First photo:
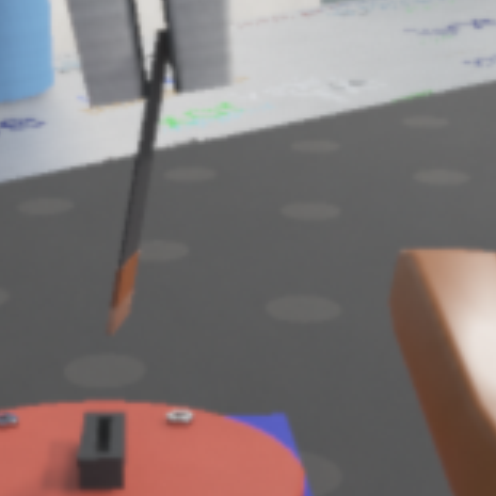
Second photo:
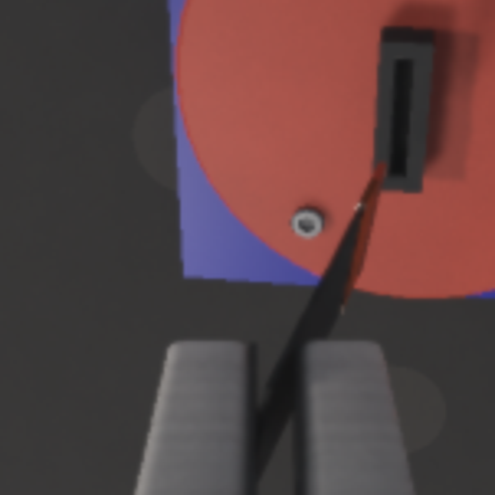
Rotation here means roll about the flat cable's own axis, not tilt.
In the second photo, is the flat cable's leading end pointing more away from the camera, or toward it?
away

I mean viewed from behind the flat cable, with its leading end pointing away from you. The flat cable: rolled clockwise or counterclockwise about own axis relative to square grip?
clockwise

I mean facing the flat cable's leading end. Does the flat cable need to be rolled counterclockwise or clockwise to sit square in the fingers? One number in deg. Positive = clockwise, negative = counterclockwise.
9

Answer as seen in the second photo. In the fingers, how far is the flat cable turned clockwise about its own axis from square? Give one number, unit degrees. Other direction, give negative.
9

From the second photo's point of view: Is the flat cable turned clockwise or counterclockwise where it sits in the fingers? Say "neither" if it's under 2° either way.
clockwise
